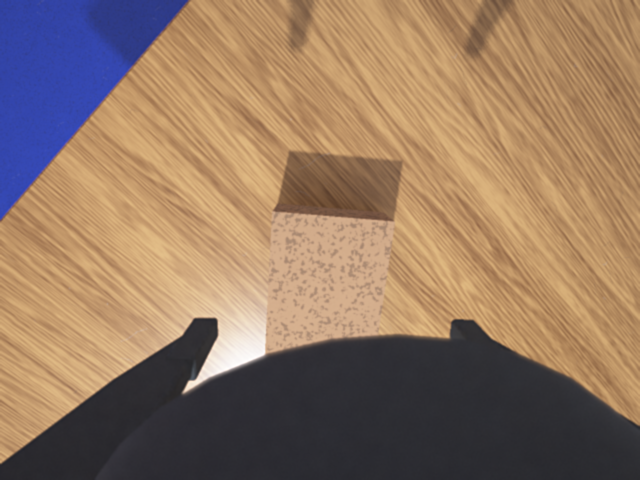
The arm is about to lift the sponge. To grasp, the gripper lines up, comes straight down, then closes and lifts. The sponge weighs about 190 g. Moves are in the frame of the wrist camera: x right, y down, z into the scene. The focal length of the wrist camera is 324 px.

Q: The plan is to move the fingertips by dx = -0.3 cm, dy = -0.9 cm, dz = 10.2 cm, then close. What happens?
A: It's held firmly, and lifts cleanly.
